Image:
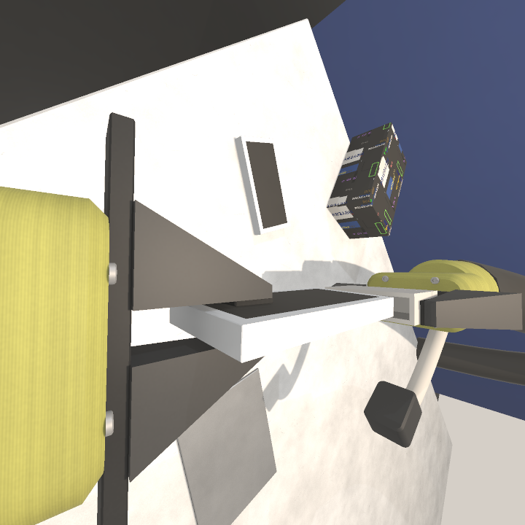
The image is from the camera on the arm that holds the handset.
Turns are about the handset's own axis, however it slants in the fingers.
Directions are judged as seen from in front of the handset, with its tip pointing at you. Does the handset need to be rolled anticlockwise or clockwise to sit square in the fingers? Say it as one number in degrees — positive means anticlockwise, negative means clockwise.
-2.5
